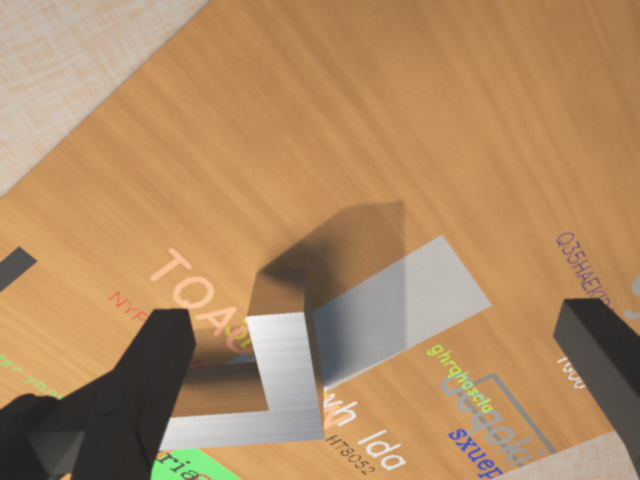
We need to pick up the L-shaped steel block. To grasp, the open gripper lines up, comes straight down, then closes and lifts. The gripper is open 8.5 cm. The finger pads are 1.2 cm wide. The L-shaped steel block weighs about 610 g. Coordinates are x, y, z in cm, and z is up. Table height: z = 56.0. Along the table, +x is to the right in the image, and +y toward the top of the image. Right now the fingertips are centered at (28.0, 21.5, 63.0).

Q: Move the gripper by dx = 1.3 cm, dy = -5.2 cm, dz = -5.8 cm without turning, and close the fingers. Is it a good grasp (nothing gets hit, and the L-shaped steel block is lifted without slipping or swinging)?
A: No.
